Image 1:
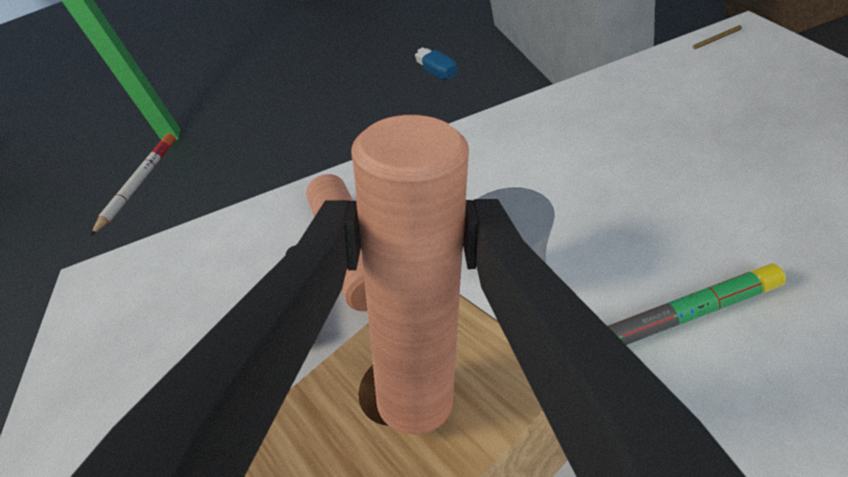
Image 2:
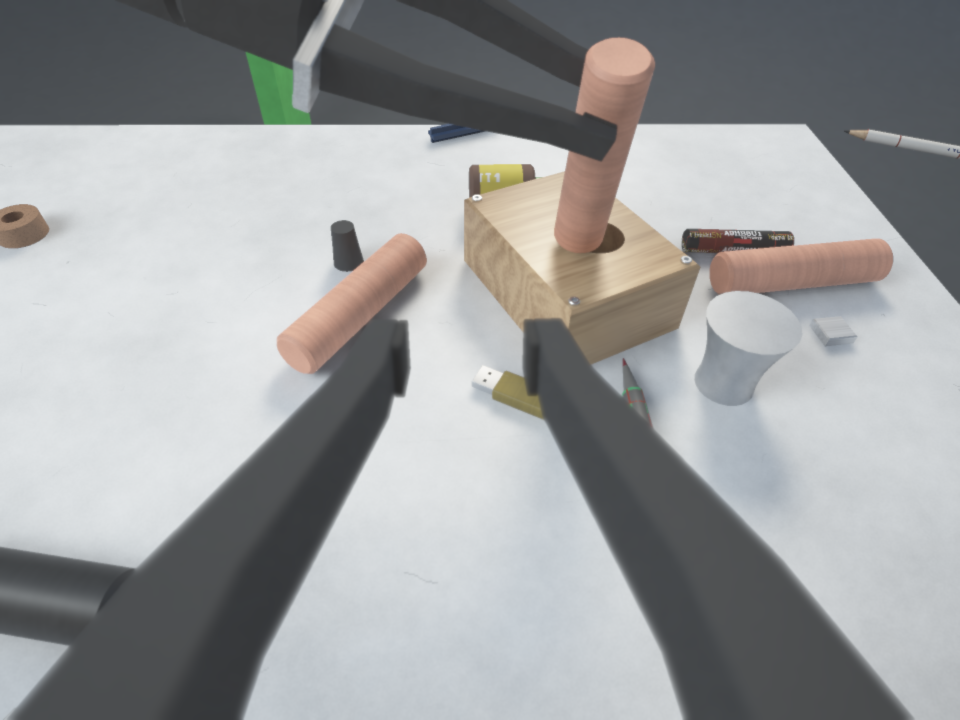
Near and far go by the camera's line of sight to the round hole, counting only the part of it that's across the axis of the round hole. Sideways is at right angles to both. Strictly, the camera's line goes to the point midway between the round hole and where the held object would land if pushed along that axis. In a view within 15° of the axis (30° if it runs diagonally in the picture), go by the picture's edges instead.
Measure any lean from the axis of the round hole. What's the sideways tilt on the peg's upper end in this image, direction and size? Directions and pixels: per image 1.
Right, 14.7°
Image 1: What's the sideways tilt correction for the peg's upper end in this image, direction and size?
Left, 14.7°
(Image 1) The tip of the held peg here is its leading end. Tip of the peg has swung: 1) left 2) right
1
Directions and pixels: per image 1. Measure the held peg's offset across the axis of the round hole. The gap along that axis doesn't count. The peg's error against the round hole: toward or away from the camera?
Toward
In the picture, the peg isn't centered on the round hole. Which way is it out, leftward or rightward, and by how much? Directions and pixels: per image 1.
Rightward, 2.4 mm
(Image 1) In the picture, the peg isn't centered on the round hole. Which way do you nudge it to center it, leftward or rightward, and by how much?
Leftward, 2.4 mm
